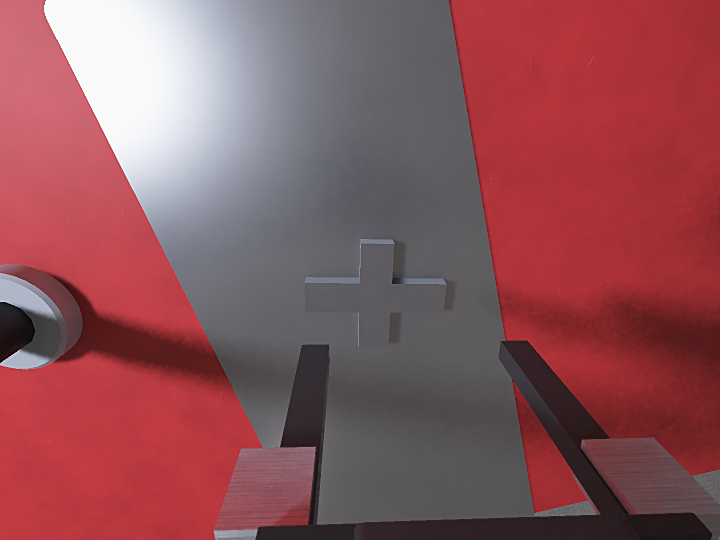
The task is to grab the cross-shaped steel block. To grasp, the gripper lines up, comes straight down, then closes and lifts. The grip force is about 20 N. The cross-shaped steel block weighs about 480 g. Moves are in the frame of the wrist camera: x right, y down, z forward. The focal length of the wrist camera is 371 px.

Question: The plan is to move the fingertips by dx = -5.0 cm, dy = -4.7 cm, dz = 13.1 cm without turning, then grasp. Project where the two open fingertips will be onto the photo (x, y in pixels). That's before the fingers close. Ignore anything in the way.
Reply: (281, 260) and (379, 258)

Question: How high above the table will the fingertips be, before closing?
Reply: 0.3 cm

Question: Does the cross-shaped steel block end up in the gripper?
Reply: No
